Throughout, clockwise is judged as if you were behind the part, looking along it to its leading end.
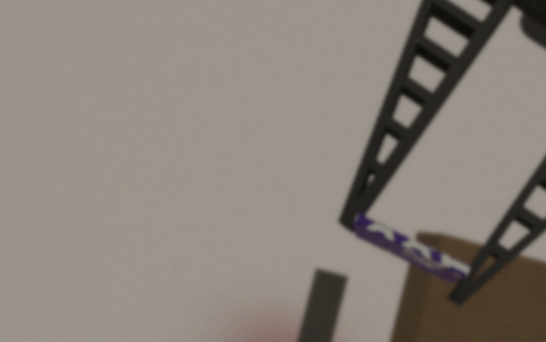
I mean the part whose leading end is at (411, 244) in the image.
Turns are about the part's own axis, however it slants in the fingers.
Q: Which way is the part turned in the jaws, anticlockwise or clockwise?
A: Clockwise
